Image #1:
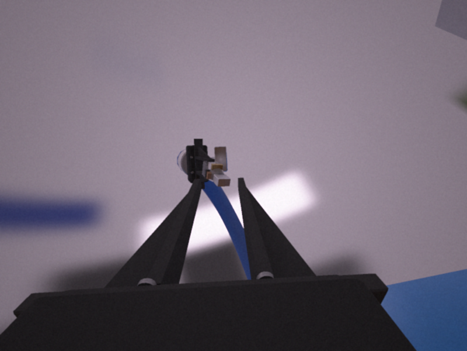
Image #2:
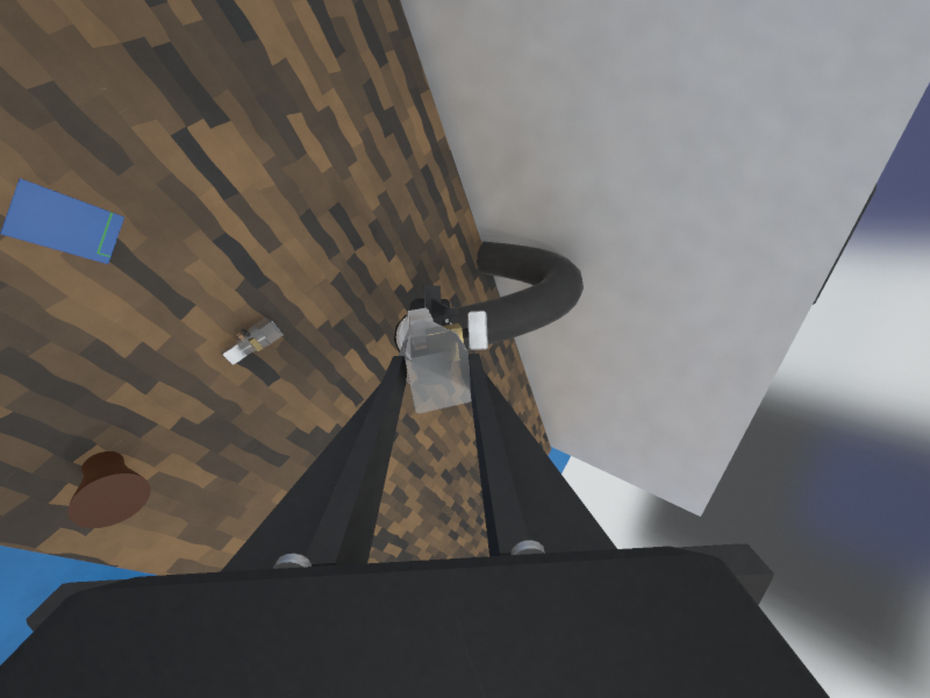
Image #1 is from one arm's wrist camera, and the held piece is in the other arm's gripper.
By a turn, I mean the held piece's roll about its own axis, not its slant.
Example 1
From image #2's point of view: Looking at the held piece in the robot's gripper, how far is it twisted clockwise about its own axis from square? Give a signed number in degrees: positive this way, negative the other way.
-5
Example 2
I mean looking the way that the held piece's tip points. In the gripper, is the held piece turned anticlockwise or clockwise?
Anticlockwise
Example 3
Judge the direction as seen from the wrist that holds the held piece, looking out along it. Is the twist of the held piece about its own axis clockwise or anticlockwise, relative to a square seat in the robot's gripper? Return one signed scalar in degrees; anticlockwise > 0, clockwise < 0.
+5
